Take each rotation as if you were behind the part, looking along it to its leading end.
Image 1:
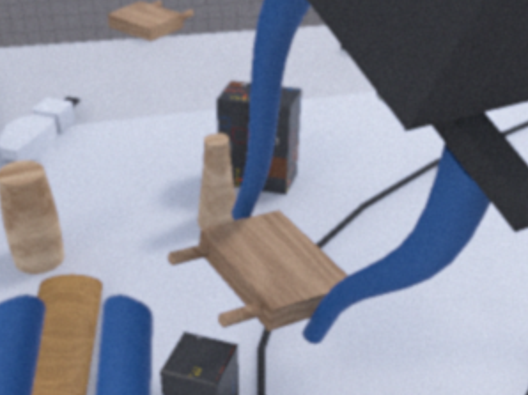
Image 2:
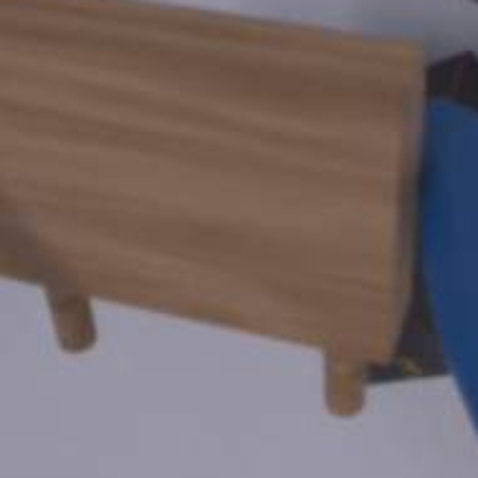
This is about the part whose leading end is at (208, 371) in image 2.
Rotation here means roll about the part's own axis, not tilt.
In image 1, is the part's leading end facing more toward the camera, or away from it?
Toward
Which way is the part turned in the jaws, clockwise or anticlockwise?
Clockwise
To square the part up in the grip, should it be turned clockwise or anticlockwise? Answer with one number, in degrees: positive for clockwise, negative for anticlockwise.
-16.4
